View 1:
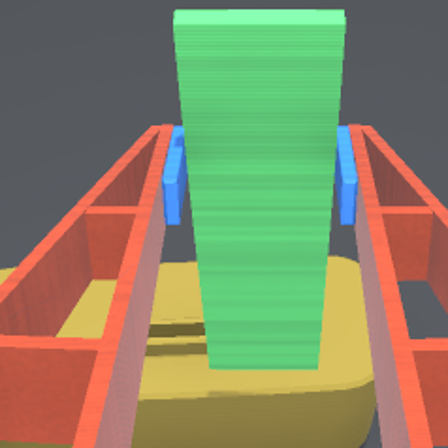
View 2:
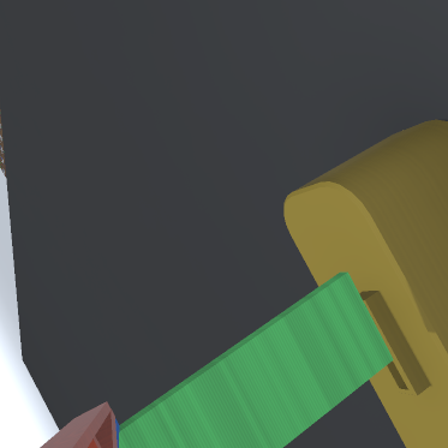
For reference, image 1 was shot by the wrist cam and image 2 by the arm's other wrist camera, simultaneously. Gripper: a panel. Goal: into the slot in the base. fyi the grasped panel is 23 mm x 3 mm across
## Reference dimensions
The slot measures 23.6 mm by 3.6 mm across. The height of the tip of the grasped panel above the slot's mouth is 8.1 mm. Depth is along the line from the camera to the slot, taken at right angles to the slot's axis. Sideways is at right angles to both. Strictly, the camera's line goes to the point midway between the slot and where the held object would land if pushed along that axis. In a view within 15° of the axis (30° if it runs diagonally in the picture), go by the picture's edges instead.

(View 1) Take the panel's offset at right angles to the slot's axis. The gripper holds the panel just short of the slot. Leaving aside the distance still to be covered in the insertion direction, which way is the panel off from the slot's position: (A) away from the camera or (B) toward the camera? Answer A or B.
B
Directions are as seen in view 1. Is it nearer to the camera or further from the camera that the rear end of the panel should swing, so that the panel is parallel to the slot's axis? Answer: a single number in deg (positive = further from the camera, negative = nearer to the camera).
0
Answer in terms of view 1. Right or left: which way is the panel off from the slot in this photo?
It's off to the right.
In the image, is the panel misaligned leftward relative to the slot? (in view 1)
No
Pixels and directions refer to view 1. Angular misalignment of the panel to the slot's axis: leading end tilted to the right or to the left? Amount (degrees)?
Right, 1°
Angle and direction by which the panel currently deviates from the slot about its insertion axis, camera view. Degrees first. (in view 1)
4° clockwise
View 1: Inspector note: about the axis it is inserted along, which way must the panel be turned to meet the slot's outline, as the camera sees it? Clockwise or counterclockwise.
counterclockwise
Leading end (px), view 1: x=263, y=364
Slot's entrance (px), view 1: x=197, y=329
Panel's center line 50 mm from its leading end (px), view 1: x=261, y=221
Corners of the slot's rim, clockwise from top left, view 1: x=146, y=324, x=249, y=320, x=250, y=333, x=146, y=337
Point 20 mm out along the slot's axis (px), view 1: x=194, y=280
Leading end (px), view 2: x=367, y=315
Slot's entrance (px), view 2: x=381, y=347
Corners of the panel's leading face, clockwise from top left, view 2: x=340, y=271, x=348, y=271, x=394, y=359, x=385, y=357
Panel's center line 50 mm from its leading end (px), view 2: x=198, y=440
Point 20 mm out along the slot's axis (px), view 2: x=324, y=389
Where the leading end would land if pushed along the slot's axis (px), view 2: x=391, y=298
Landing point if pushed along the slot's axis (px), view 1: x=263, y=382
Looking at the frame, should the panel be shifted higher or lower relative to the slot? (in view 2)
Lower
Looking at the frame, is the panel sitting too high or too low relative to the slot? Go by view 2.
Too high
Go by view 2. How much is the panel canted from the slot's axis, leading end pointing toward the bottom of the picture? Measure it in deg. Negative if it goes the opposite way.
-1
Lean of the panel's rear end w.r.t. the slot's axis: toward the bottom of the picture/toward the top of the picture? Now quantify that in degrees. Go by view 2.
Down, 1°
